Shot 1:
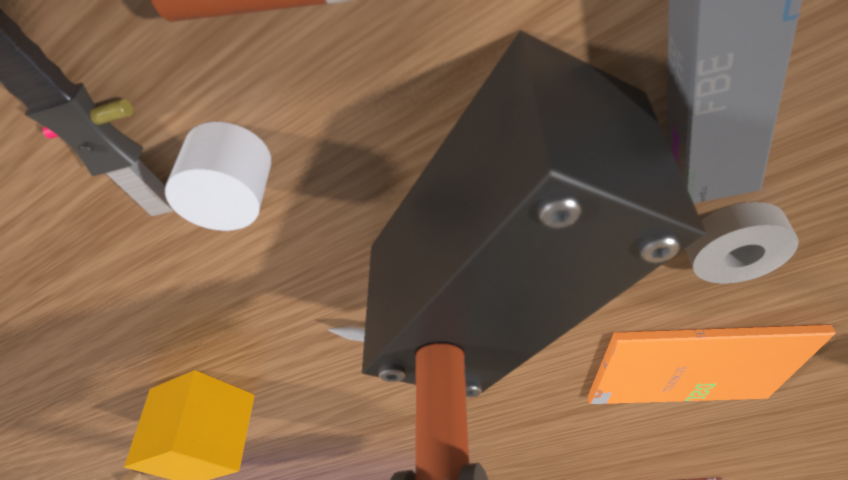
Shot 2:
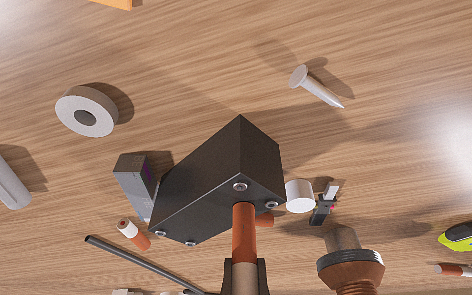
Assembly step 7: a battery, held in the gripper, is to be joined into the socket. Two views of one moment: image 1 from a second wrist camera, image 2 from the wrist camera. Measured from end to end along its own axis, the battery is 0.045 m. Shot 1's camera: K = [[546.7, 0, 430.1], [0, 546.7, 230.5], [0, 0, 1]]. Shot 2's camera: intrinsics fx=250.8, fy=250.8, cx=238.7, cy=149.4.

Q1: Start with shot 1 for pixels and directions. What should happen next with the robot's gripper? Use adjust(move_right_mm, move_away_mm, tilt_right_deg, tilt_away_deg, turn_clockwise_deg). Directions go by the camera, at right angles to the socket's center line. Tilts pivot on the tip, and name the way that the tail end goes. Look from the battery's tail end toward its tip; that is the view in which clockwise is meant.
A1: adjust(-0.1, -0.1, 0, 0, 0)
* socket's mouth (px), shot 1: (439,353)
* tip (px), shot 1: (439,354)
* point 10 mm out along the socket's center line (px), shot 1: (440,396)
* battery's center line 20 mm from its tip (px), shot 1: (441,446)
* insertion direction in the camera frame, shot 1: [-0.01, -0.77, 0.64]
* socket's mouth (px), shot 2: (243,206)
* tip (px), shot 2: (243,207)
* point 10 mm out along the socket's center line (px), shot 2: (243,226)
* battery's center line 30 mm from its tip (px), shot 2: (244,272)
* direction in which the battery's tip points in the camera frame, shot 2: [0.00, -0.73, 0.69]
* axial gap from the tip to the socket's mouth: 0.2 mm
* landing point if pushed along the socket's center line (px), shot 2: (243,206)
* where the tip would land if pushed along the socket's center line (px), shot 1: (439,353)
